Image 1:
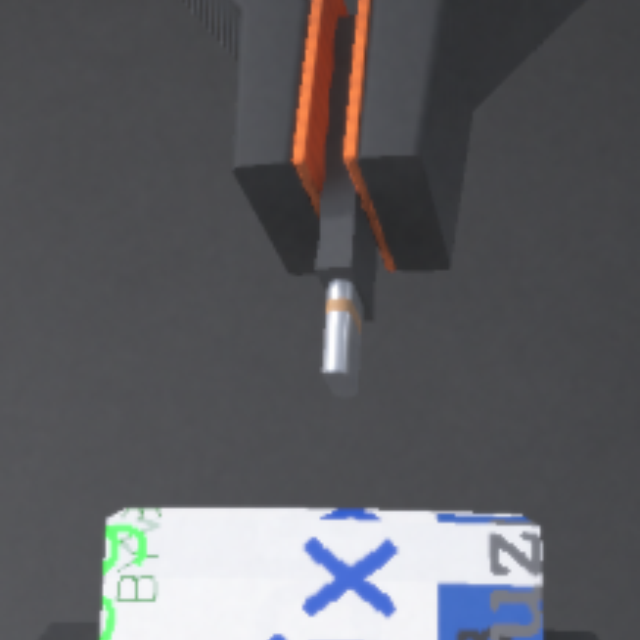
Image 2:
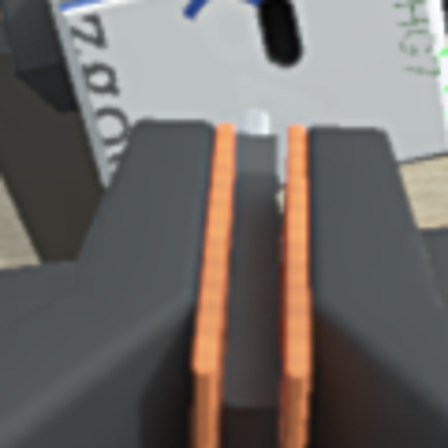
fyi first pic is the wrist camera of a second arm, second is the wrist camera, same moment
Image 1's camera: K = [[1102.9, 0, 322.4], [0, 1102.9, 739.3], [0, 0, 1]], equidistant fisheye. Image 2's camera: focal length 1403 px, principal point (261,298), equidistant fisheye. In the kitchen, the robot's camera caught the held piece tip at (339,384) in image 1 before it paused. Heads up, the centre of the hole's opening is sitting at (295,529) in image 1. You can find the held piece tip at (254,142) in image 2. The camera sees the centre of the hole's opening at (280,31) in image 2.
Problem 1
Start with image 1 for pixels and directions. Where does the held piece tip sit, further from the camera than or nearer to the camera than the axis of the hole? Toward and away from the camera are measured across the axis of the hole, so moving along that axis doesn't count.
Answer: further
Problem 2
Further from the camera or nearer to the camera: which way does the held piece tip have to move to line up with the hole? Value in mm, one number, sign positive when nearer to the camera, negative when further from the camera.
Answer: +3.3
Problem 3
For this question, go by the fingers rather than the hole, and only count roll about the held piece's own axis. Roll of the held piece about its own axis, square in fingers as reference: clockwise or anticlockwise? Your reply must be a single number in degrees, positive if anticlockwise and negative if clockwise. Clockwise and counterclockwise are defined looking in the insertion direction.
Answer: 0
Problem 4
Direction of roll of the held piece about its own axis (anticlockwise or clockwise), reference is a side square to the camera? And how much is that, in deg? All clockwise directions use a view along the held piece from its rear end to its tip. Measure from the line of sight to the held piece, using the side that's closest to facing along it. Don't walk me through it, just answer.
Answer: clockwise, 14 degrees
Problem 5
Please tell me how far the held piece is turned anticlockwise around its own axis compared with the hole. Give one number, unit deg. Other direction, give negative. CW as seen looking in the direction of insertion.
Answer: -14
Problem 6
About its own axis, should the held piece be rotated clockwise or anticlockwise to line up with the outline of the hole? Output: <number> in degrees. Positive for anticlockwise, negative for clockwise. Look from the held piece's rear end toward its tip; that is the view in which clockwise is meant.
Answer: +14
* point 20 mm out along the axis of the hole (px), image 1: (300,334)
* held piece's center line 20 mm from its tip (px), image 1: (351,216)
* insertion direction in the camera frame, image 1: [-0.02, 1.00, -0.09]
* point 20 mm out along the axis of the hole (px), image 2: (293,119)
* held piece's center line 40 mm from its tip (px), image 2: (250,427)
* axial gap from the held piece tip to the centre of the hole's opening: 16.1 mm
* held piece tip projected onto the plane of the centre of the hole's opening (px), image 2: (247,69)
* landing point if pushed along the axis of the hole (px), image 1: (337,539)
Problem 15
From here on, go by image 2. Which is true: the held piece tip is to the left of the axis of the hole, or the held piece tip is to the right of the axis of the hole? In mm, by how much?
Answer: left, 3.6 mm
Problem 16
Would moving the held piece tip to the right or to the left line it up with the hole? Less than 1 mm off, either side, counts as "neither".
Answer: right
